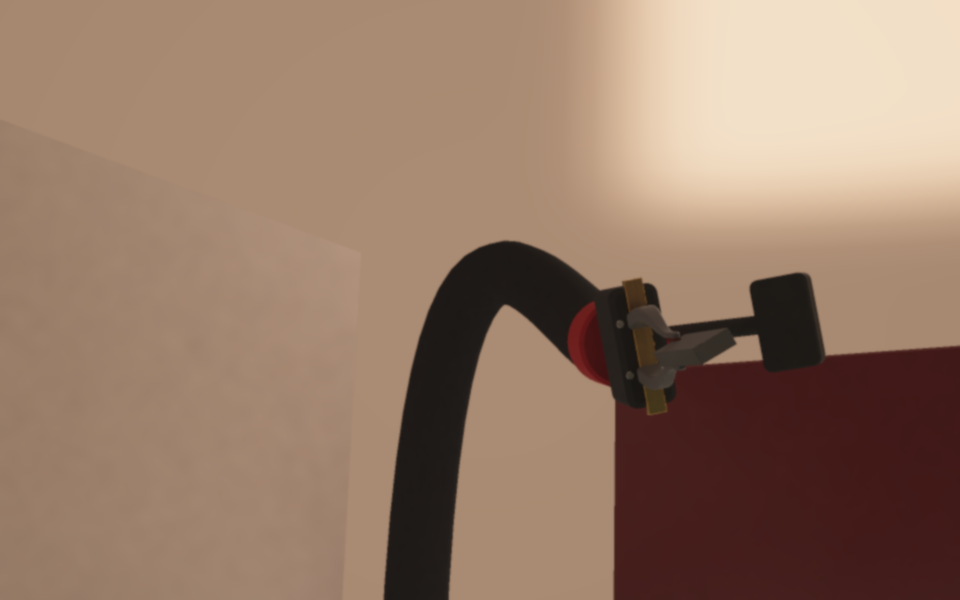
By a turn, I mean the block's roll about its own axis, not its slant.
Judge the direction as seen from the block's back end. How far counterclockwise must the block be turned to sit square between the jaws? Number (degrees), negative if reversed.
18.7
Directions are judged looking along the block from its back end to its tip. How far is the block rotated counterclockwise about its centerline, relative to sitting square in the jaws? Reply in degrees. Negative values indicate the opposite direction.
-18.7
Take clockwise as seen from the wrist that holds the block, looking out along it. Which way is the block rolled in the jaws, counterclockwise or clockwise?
clockwise
